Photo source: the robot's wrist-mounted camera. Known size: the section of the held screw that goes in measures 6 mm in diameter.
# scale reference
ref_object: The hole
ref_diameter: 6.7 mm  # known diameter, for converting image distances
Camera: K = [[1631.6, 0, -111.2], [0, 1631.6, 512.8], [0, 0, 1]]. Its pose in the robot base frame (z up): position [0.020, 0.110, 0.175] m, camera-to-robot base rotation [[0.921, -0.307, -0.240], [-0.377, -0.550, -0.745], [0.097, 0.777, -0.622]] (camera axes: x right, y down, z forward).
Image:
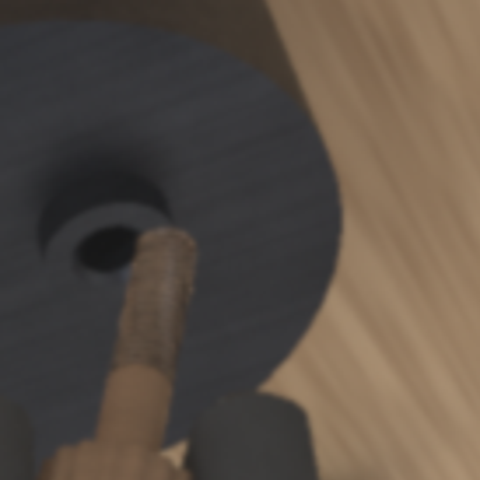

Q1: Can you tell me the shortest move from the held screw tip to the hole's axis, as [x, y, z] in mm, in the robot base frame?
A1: [-6.2, -9.4, 0.0]

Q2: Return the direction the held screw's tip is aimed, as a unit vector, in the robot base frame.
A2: [0.33, -0.07, -0.94]

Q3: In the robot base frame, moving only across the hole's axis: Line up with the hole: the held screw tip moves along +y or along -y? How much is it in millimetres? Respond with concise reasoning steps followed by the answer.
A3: Move right ≈ -5.6 mm, along [1.00, -0.07, 0.00]
Move farther from the camera ≈ 9.9 mm, along [-0.07, -1.00, 0.00]
y: -5.6 × -0.07 + 9.9 × -1.0 = -9.5 mm
=> -y, 9.5 mm

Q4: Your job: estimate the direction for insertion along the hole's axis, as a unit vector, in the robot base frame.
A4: [0.00, 0.00, -1.00]

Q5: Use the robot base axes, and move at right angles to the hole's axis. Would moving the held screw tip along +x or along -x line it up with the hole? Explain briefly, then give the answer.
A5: Move right ≈ -5.6 mm, along [1.00, -0.07, 0.00]
Move farther from the camera ≈ 9.9 mm, along [-0.07, -1.00, 0.00]
x: -5.6 × 1.0 + 9.9 × -0.07 = -6.3 mm
=> -x

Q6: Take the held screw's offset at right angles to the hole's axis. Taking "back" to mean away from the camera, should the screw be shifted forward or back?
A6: back

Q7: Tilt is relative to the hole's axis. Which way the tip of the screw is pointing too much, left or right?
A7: It points too much to the right.

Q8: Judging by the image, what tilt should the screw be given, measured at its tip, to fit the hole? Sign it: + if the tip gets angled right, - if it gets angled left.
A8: -19°

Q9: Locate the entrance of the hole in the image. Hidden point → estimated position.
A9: (111,255)

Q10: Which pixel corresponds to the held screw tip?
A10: (167,249)

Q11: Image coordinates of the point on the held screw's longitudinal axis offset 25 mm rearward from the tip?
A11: (127,448)

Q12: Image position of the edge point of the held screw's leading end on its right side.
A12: (197,247)

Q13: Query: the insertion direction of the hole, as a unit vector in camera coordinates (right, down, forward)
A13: [-0.10, -0.78, 0.62]

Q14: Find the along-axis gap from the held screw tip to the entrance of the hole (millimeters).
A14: 11.5 mm

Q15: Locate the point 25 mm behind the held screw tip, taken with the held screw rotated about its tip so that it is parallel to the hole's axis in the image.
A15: (225,443)

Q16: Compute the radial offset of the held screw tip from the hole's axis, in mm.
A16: 11.3 mm
